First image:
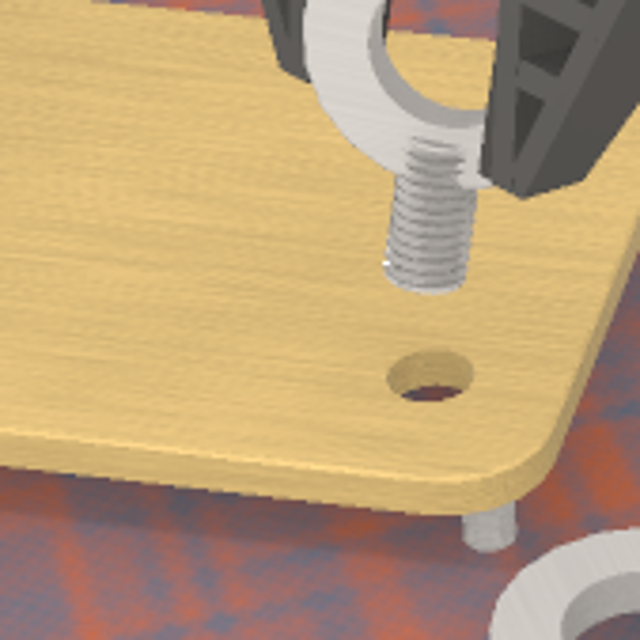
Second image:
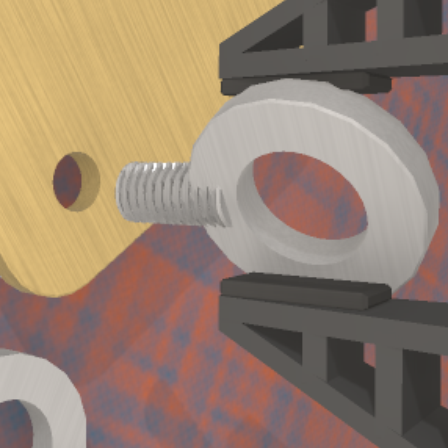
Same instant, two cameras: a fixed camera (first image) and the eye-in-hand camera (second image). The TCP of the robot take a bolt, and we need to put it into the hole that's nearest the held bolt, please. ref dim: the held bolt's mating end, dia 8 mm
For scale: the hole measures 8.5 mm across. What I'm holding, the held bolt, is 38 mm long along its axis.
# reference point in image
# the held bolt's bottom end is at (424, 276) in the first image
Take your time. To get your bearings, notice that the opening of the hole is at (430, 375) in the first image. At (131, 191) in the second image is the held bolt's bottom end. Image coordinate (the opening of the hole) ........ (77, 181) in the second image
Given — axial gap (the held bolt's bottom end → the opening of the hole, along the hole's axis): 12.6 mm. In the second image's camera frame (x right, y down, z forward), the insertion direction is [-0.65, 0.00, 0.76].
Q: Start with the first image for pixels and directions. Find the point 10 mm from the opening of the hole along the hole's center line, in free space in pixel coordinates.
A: (425, 291)
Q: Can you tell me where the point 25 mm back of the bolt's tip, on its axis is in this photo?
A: (457, 33)
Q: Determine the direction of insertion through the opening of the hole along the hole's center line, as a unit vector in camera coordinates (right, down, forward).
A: [-0.03, 0.84, 0.53]
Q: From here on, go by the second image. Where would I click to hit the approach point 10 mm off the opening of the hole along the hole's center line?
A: (123, 183)
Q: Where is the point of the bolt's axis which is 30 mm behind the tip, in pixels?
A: (357, 199)
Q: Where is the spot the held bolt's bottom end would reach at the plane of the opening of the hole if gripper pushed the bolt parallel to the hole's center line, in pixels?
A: (72, 189)
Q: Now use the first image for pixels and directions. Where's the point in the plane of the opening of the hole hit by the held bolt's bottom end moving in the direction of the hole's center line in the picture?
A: (431, 384)
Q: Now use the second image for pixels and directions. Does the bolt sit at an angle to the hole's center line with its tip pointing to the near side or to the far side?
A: near side
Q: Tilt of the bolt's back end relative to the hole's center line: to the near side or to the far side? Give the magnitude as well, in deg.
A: far side, 13.1 degrees
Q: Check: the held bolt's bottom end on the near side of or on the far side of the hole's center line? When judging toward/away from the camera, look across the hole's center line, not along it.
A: near side
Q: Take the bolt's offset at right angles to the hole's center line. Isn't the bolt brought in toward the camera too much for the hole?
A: Yes
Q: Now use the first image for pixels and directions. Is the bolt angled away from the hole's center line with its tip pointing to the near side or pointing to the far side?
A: near side
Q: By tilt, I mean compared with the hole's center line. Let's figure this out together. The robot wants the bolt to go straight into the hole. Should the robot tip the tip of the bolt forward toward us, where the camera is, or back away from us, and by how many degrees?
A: Back away from us, 8.3 degrees.
